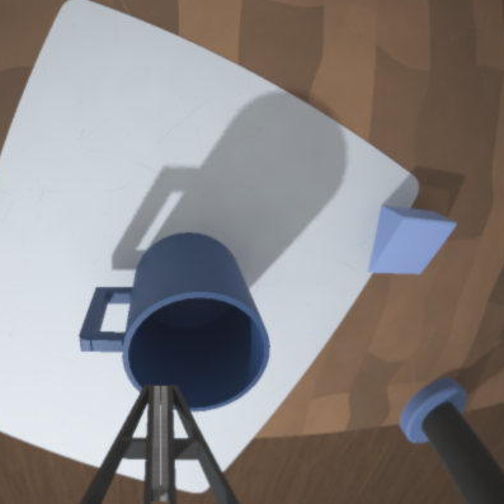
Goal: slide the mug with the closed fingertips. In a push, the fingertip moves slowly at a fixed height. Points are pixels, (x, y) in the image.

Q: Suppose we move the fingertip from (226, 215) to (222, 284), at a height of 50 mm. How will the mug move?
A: It slides, and turns clockwise by about 5° (seen from above).
